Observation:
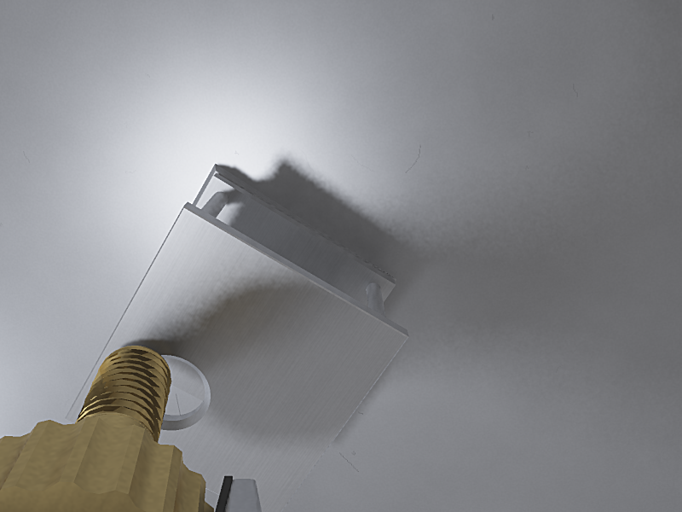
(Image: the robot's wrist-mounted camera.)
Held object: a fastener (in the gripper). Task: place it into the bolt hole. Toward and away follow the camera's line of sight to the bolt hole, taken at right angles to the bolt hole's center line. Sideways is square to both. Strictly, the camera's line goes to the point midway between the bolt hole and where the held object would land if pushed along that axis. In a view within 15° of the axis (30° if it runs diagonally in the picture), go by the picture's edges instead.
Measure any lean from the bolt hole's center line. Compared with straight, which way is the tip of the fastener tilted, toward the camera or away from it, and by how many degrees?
Away from the camera, 4°

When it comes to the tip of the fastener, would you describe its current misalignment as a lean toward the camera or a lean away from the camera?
Away

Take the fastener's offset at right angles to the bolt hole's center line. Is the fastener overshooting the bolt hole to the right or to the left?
left

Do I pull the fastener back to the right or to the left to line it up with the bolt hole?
right

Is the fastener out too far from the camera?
No

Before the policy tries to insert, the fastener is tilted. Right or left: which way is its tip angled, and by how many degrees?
Left, 7 degrees

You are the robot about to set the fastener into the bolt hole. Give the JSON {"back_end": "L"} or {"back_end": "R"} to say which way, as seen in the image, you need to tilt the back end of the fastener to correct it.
{"back_end": "L"}

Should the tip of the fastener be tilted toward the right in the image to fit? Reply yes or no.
yes
